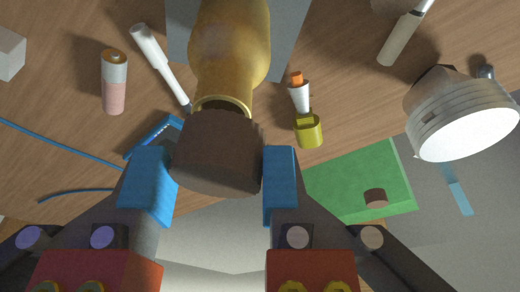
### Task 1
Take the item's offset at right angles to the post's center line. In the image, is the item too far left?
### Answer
No
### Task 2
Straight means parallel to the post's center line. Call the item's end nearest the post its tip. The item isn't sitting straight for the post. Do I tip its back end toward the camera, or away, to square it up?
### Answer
Toward
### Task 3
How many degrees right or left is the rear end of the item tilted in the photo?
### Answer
5° left.
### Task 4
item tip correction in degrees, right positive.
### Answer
-5
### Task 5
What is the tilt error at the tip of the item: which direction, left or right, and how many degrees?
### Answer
Right, 5°
